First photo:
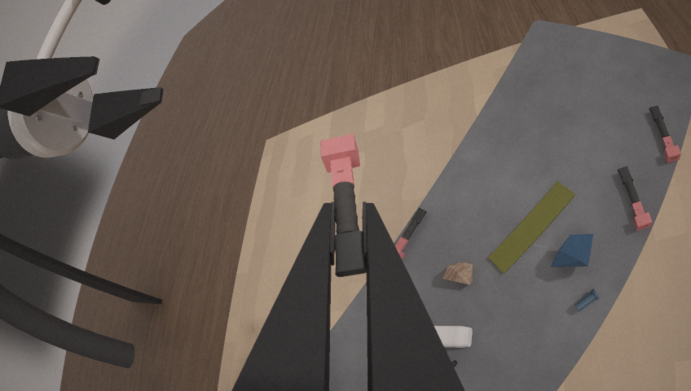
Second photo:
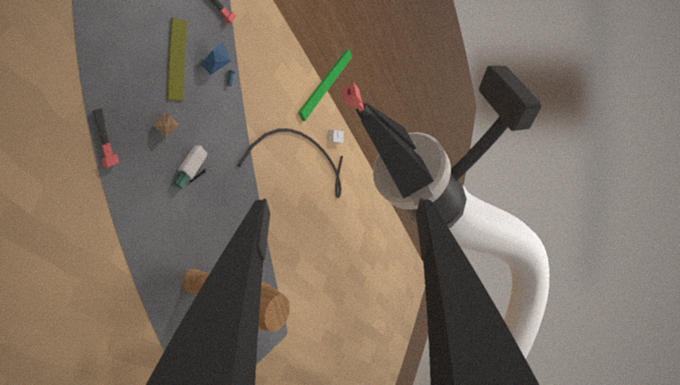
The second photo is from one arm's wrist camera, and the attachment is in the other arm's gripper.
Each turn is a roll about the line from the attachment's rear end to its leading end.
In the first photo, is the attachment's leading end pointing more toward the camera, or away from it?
away

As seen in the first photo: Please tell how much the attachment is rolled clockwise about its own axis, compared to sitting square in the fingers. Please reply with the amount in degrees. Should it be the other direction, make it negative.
-12

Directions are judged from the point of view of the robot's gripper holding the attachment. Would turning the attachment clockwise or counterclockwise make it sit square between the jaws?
clockwise

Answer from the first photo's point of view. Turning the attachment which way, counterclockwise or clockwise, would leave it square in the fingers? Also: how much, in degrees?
12 degrees clockwise

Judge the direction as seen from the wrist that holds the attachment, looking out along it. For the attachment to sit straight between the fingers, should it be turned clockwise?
yes
